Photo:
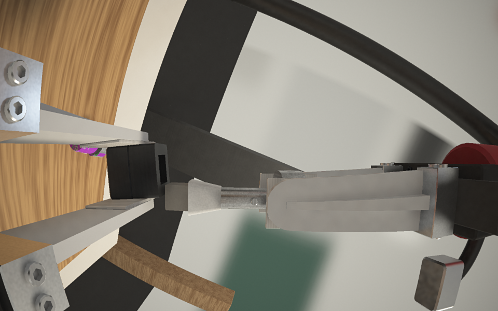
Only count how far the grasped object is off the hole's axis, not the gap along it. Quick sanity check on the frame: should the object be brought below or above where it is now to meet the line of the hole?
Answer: Above
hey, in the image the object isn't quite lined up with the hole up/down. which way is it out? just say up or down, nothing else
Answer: down
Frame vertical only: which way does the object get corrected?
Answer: Toward the top
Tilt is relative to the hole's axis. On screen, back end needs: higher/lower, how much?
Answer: Higher, 5.7°
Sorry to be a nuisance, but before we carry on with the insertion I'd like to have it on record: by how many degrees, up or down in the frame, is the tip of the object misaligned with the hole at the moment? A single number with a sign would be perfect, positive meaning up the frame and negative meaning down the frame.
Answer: +5.7°
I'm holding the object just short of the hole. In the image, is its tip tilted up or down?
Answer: Up
